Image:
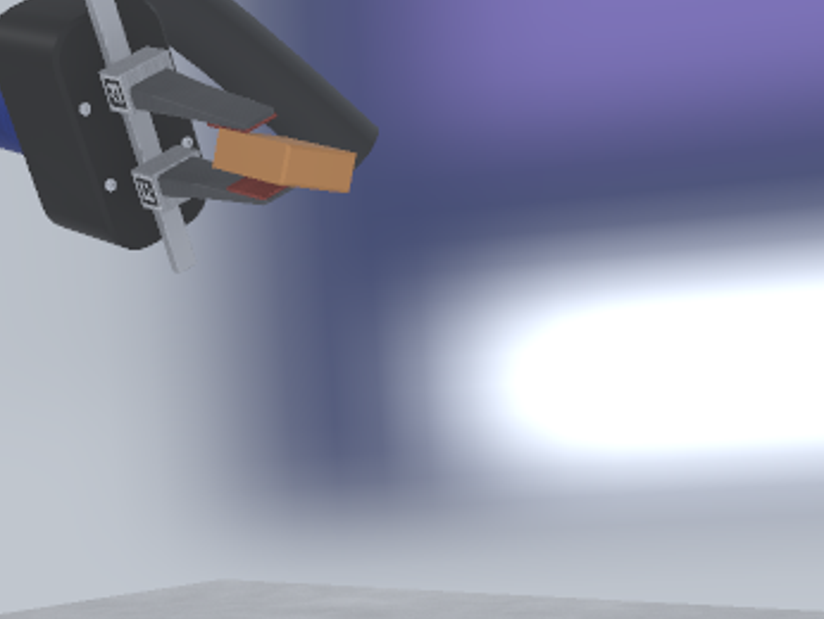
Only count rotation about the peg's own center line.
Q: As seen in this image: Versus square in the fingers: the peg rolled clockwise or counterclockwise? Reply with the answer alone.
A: Clockwise
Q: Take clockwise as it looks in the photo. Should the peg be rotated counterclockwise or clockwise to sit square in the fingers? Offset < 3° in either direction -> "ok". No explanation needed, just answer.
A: Counterclockwise
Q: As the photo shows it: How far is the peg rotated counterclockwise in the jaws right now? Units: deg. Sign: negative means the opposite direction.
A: -31
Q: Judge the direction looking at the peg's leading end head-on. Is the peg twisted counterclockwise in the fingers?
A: No
